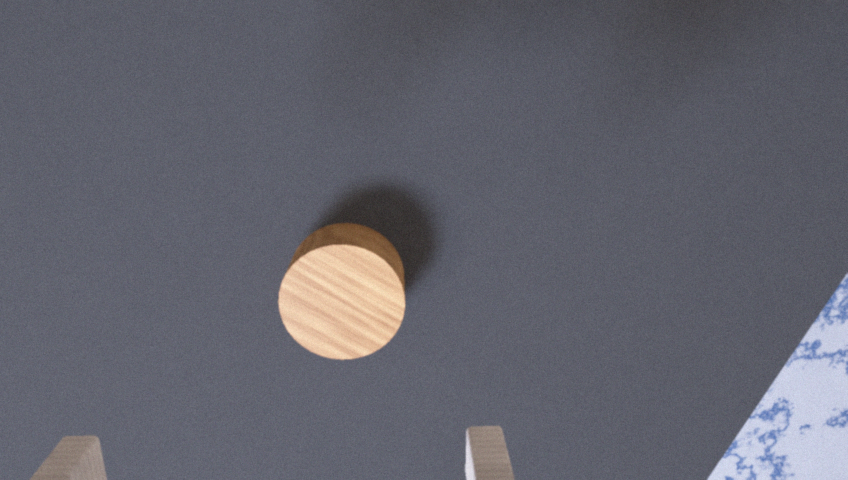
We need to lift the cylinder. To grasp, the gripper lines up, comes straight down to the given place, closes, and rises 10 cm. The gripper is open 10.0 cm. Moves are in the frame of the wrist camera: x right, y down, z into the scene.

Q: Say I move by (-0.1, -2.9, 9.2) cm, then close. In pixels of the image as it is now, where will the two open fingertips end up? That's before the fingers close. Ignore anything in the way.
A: (211, 315) and (450, 311)

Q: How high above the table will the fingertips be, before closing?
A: 3.8 cm

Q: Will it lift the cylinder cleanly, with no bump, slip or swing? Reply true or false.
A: false
